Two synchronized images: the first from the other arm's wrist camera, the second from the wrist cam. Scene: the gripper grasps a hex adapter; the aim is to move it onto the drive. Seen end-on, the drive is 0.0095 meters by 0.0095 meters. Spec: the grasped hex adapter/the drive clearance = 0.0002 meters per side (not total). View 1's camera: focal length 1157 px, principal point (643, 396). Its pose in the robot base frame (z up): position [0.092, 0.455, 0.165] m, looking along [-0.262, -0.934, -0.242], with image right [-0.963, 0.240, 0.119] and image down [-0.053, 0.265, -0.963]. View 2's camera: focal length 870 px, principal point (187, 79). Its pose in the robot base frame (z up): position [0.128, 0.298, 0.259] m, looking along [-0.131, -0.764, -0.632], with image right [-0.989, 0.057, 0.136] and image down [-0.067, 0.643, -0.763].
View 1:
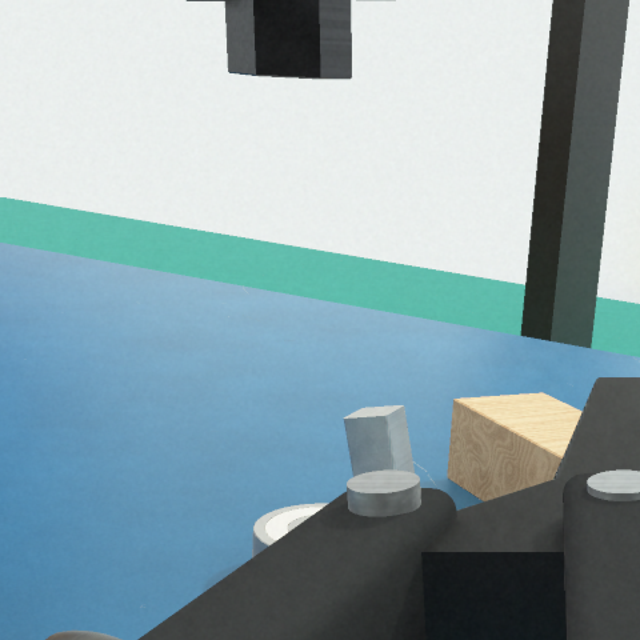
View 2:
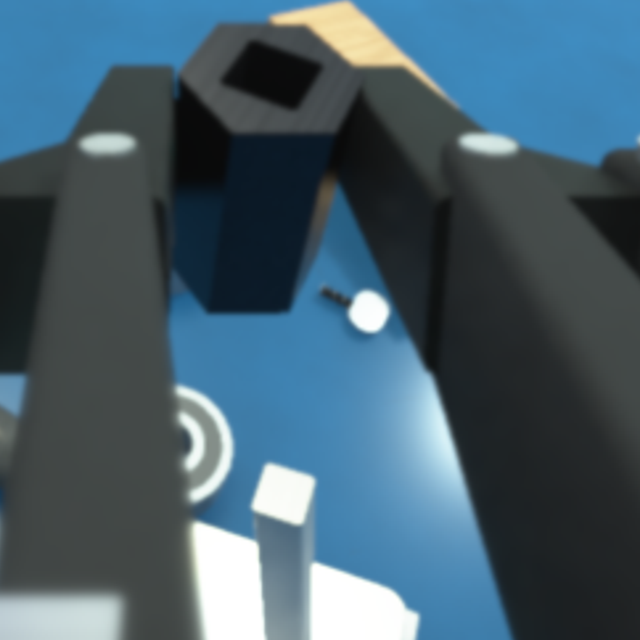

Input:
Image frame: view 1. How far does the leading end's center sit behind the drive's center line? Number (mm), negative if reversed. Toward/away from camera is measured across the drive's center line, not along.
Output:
-1.9
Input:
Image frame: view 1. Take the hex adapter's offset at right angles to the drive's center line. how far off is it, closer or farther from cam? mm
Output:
closer, 1.9 mm
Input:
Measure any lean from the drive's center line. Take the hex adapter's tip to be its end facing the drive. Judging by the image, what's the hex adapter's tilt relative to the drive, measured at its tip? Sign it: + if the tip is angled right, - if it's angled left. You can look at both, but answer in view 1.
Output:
-8°
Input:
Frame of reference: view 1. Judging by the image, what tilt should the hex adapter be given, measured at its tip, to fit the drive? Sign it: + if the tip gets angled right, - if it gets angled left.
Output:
8°
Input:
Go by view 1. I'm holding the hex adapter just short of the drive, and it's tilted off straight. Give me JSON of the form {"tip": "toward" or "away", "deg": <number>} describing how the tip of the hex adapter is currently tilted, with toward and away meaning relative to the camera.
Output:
{"tip": "away", "deg": 7}
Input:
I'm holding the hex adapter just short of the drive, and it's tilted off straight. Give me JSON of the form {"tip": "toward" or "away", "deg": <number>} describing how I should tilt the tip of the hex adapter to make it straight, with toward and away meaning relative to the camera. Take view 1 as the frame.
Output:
{"tip": "toward", "deg": 7}
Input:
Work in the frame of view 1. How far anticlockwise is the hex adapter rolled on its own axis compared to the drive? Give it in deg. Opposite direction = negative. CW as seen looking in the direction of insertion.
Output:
-5
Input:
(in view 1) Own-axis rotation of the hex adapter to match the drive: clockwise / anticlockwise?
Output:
Anticlockwise
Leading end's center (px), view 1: (290, 76)
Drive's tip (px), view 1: (374, 411)
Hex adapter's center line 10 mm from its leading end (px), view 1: (289, 20)
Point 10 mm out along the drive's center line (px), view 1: (366, 363)
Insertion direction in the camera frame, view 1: [0.11, 0.97, 0.20]
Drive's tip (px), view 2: (283, 493)
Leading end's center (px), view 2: (240, 257)
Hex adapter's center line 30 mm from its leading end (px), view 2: (267, 104)
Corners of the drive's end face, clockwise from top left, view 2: (267, 463), (314, 478), (301, 525), (251, 508)
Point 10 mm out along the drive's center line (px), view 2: (282, 463)
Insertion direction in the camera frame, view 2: [0.08, 0.82, 0.57]
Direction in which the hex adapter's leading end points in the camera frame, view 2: [-0.07, 0.75, 0.66]
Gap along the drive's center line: 66.1 mm
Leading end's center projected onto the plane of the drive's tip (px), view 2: (257, 506)
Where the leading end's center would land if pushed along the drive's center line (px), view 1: (347, 417)
